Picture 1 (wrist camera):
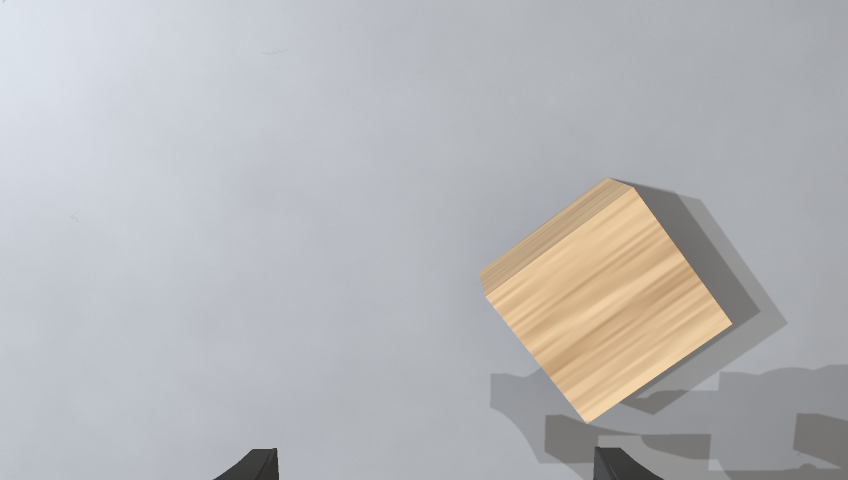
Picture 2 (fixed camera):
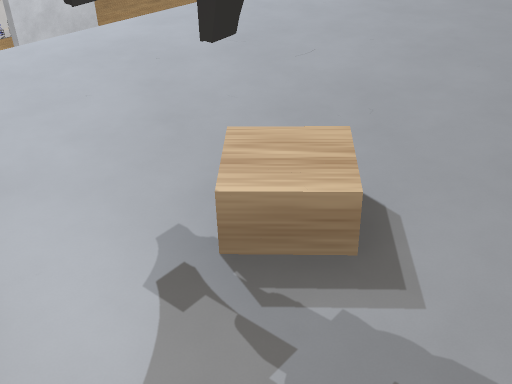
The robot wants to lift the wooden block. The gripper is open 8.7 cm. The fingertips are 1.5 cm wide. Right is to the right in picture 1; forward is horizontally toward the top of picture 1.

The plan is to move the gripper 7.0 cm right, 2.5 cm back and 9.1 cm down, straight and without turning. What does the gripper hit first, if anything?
Nothing

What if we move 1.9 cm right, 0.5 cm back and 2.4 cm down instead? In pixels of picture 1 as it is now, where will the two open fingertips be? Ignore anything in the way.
(358, 443) and (634, 442)

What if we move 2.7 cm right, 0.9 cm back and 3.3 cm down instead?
(384, 440) and (647, 438)

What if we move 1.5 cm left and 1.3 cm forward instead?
(223, 429) and (542, 427)

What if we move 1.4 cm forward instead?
(276, 425) and (596, 423)

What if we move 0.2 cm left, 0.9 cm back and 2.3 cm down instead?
(290, 456) and (565, 455)

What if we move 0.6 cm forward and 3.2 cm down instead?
(301, 400) and (569, 398)
